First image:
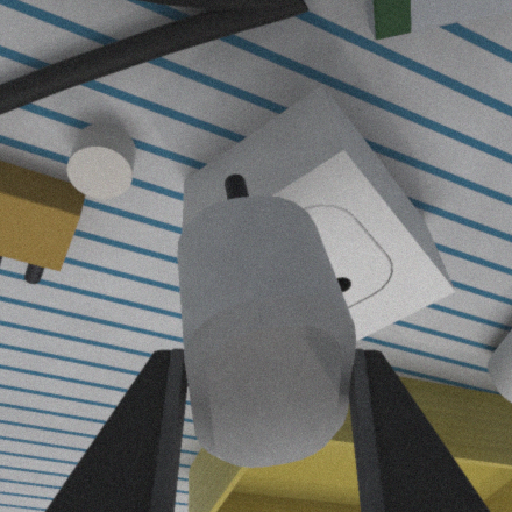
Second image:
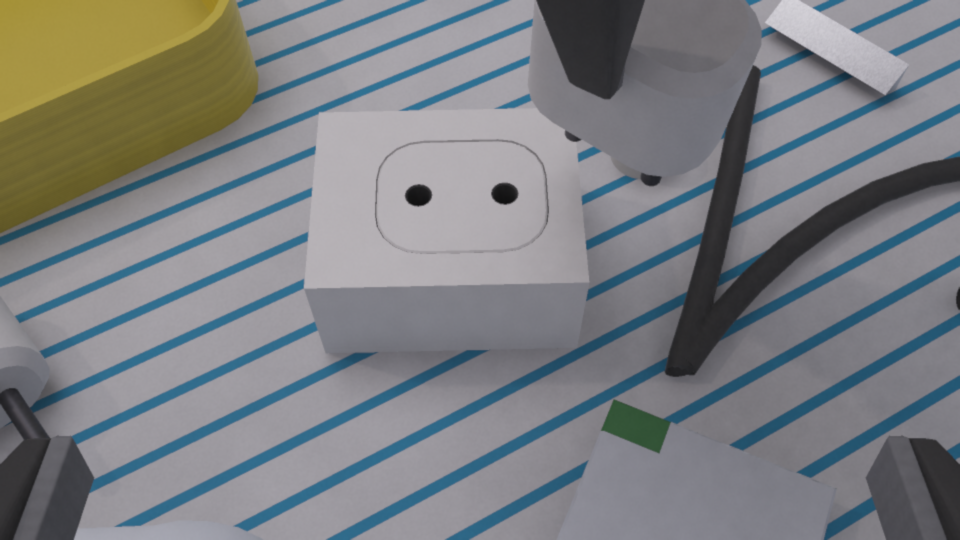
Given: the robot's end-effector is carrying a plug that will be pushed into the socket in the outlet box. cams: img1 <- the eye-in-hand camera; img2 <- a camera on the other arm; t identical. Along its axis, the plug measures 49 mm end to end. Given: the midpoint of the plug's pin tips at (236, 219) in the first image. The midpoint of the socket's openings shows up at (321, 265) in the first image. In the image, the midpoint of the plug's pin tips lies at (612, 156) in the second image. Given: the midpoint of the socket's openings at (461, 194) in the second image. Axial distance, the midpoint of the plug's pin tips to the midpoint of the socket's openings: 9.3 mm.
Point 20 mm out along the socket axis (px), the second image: (459, 136)
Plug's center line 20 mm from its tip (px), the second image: (625, 102)
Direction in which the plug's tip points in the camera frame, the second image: [0.00, 0.42, 0.91]
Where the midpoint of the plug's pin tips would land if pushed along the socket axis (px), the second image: (607, 182)
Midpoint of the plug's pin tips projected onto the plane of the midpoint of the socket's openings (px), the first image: (235, 193)
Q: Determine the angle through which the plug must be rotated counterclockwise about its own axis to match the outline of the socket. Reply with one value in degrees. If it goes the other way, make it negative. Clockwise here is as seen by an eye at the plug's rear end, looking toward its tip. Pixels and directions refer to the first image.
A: 36.4
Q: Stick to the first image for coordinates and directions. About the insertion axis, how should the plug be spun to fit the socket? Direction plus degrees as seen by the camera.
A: CCW 36.4°
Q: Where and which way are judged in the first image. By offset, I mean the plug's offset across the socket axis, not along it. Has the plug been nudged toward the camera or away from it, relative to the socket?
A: Toward it
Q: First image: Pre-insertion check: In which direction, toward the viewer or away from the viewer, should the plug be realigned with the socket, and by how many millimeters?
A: Away from the viewer, 27.0 mm
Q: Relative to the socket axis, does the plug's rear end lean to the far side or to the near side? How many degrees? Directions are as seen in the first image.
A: 3.3° to the near side
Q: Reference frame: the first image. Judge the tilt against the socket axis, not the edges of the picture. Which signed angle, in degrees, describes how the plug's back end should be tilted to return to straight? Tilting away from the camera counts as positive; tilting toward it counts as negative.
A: +3.3°
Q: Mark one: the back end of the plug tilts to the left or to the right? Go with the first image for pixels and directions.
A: right
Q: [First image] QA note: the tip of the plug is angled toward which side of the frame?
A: Left
